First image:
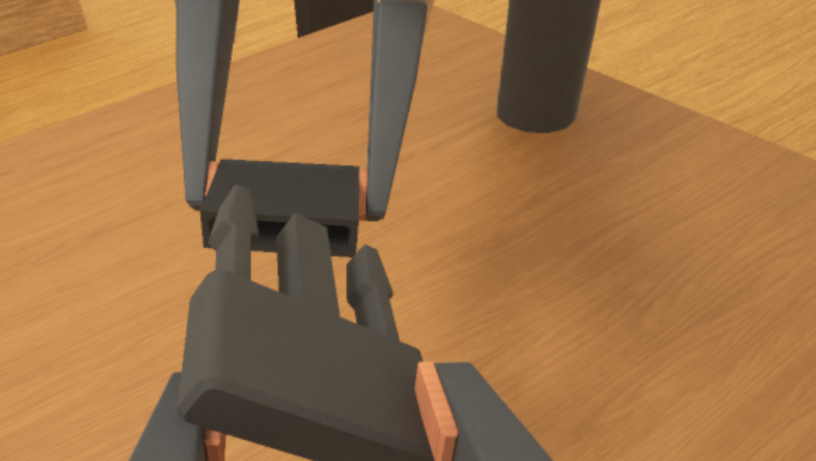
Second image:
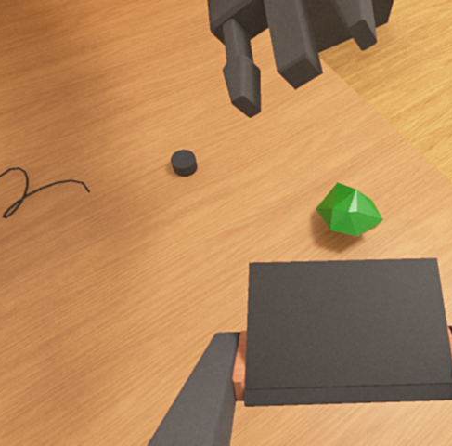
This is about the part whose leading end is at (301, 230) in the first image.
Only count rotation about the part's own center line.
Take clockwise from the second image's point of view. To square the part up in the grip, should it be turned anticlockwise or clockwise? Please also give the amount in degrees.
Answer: Clockwise, 31.3°
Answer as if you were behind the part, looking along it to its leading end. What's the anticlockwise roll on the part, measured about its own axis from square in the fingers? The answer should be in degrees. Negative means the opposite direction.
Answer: -31.3
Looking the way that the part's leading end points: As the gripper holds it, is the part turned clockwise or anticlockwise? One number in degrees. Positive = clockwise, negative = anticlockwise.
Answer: 31.3
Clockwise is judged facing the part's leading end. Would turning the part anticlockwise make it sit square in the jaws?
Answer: No
